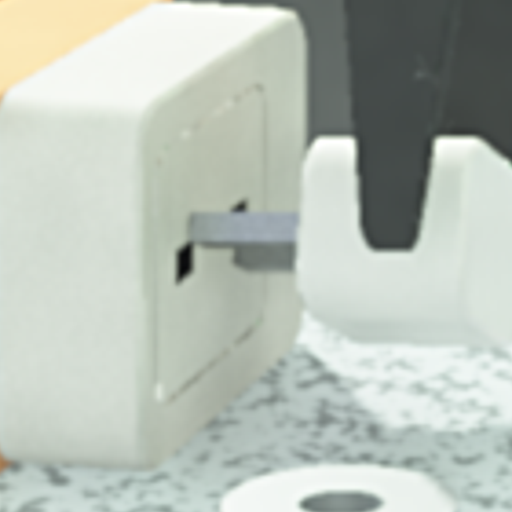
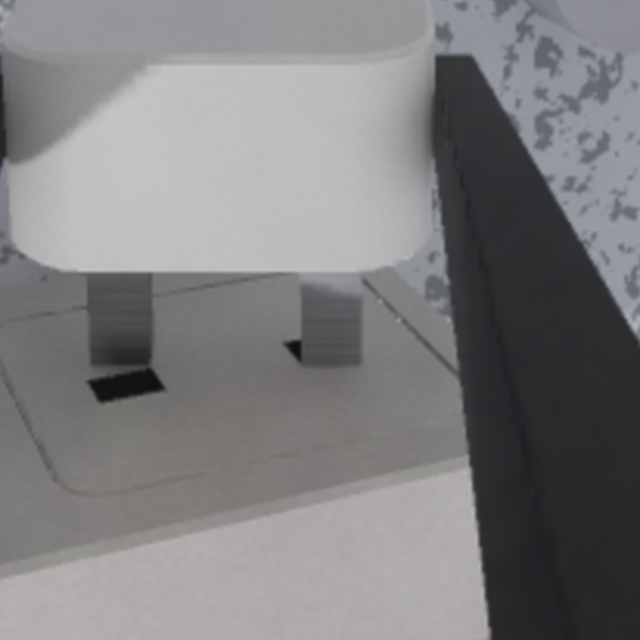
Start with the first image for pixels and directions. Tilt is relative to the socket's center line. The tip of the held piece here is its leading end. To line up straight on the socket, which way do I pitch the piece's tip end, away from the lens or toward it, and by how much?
Away from the lens, 2°
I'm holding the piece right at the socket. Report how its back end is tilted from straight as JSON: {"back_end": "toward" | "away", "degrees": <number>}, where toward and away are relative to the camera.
{"back_end": "away", "degrees": 2}
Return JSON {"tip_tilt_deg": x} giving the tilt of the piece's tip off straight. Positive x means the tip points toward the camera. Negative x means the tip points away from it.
{"tip_tilt_deg": 2}
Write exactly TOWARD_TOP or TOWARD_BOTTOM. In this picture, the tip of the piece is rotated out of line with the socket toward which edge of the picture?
TOWARD_BOTTOM
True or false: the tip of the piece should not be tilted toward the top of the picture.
False
